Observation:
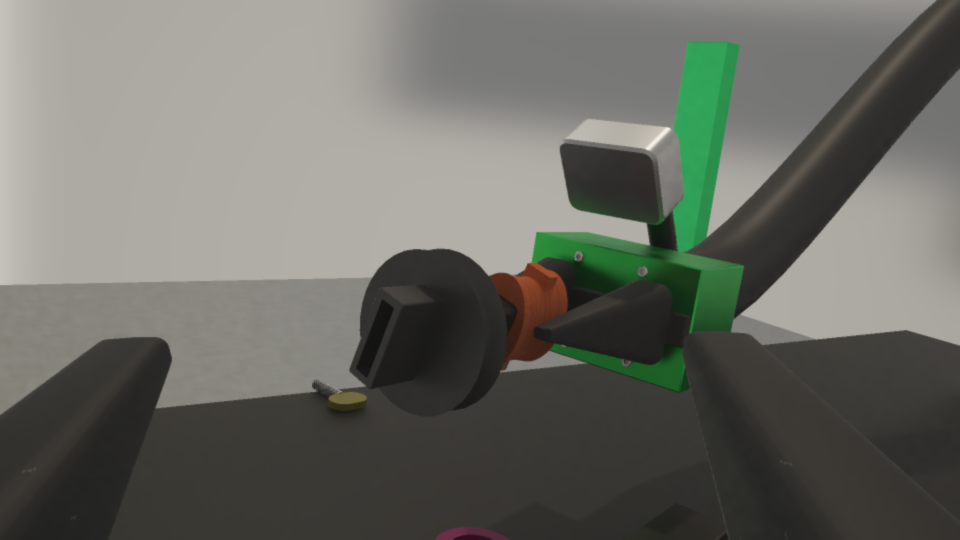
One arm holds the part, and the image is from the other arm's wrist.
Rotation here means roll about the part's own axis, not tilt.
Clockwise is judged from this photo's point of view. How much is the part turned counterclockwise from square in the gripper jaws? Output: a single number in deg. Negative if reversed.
-17
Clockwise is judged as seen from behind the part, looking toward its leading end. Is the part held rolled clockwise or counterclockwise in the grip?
counterclockwise
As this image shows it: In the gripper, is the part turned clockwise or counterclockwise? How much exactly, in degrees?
17° clockwise
